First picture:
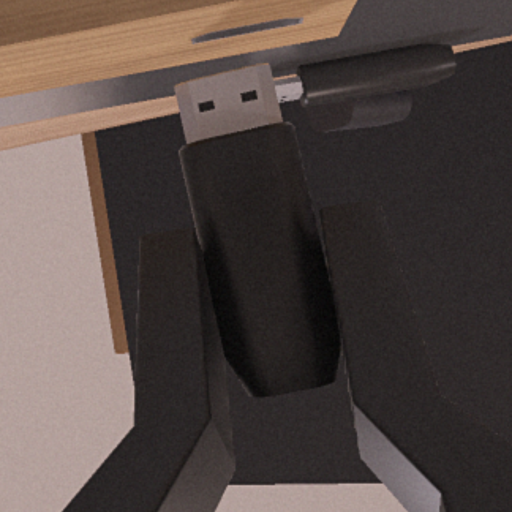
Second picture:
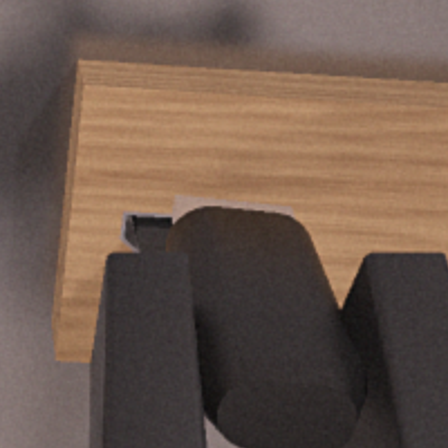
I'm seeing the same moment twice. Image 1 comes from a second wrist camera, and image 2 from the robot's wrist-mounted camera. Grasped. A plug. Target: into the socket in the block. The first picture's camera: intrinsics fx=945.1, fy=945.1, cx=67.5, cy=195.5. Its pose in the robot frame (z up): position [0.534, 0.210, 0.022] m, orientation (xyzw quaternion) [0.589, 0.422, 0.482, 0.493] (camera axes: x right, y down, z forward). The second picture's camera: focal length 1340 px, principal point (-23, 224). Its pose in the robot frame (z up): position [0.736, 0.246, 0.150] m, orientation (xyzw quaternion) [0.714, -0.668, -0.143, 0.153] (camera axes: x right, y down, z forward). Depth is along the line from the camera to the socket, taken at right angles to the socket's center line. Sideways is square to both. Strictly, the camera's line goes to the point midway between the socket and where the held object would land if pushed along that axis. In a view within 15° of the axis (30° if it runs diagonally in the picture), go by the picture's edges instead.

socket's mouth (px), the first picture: (246, 29)
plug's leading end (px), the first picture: (221, 74)
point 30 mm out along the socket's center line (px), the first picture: (281, 242)
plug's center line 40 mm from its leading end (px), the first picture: (282, 345)
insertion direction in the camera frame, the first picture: [-0.15, -0.99, 0.05]
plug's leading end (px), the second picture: (229, 216)
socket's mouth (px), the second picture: (182, 236)
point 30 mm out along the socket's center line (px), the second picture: (221, 355)
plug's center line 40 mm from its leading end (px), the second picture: (277, 384)
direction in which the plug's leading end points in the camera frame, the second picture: [0.06, -0.40, 0.92]
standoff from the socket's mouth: 4.8 mm
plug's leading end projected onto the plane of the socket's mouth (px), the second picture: (222, 201)
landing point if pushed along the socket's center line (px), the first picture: (215, 42)

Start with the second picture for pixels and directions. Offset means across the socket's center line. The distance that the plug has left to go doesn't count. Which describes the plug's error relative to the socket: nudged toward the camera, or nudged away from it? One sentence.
It's nudged toward the camera.

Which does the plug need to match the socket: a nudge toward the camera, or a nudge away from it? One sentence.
It needs a nudge away from the camera.

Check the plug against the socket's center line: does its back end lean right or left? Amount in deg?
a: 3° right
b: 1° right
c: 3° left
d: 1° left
c

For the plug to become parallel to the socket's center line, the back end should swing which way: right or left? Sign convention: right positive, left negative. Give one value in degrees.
3

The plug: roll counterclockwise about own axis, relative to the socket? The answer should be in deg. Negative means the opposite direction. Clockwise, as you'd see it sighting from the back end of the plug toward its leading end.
-1

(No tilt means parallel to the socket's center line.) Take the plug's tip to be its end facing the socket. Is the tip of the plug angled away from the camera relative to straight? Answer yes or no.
yes

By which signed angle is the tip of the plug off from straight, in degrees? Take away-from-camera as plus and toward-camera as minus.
+2°

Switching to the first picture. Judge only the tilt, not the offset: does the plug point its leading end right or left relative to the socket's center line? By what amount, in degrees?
left, 3°

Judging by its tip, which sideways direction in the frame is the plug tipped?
Left
